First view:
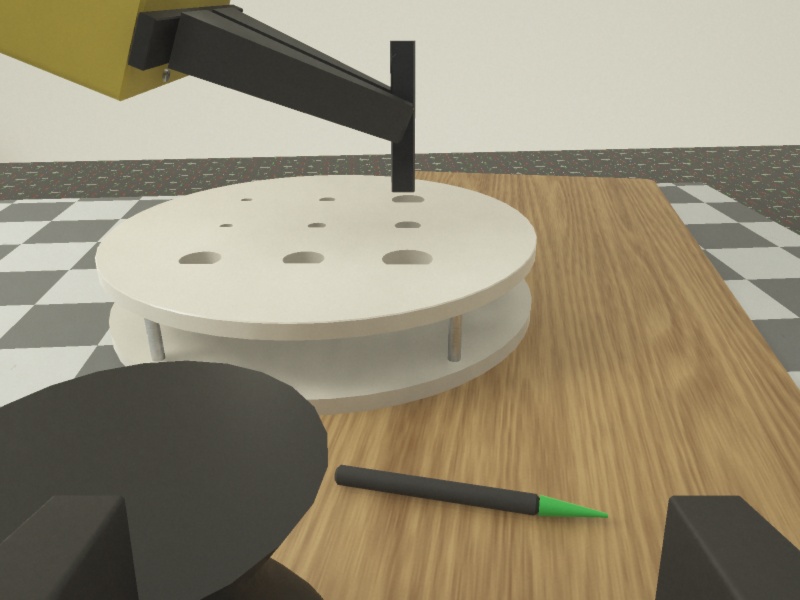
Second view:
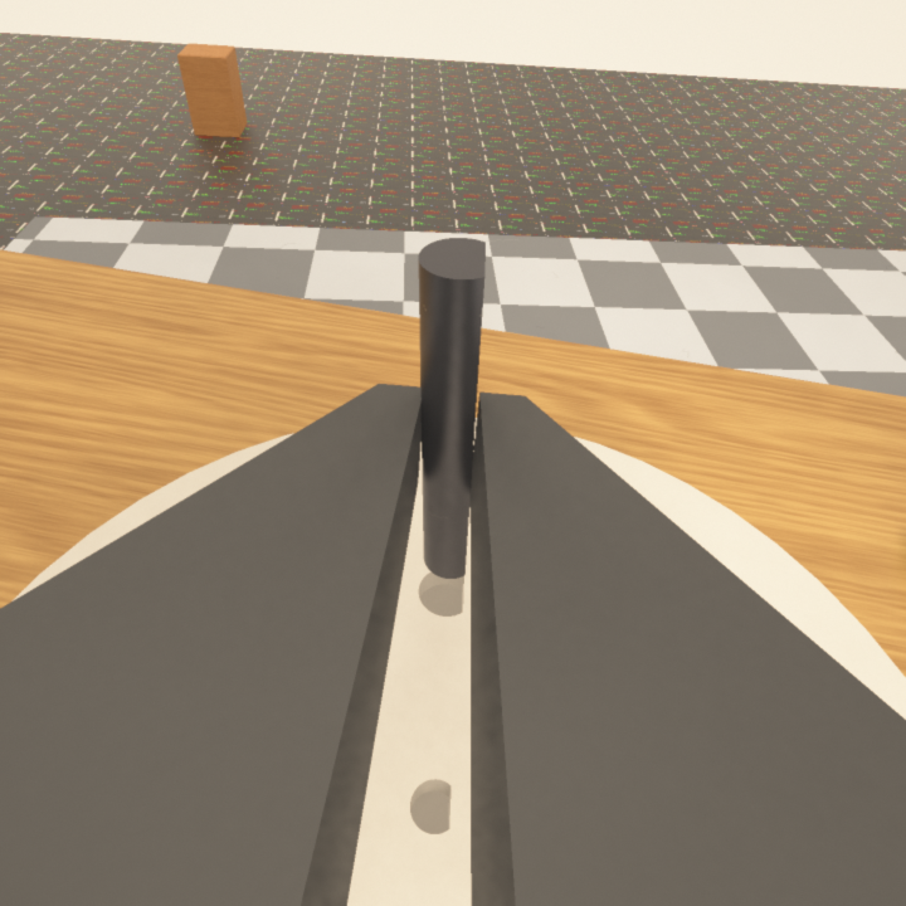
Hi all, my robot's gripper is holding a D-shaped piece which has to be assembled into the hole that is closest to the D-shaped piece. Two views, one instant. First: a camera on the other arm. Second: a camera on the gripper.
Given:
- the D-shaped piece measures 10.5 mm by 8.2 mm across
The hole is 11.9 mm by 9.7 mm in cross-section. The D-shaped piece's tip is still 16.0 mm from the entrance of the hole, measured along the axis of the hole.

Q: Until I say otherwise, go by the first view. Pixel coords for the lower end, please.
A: (403, 191)
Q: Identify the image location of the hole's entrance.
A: (407, 225)
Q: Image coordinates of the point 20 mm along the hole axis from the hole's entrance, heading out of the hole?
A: (407, 182)
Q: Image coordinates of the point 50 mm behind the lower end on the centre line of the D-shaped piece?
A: (402, 72)
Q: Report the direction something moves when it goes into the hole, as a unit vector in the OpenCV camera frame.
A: [0.01, 0.91, 0.42]
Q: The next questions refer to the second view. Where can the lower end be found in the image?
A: (450, 556)
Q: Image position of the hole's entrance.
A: (446, 591)
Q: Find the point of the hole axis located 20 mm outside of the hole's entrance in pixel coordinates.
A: (452, 534)
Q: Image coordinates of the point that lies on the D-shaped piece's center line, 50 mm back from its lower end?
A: (458, 340)
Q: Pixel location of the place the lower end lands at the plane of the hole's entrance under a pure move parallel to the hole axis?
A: (446, 600)
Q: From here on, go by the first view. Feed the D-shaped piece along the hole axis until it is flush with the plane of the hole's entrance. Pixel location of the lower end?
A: (403, 225)
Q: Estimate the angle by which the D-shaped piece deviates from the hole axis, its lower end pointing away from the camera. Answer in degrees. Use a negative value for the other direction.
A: -2
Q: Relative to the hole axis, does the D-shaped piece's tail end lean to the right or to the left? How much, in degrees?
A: 0°
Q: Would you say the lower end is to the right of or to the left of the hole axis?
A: left
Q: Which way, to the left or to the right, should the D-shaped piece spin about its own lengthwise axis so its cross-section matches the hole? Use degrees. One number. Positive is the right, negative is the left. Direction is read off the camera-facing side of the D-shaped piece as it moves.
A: +1
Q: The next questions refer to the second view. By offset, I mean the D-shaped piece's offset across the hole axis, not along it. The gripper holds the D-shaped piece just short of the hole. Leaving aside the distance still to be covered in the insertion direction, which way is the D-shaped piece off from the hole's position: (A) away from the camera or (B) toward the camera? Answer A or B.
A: B
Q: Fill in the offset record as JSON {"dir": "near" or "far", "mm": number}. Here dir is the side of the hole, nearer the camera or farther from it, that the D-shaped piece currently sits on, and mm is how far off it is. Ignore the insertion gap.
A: {"dir": "near", "mm": 2.0}
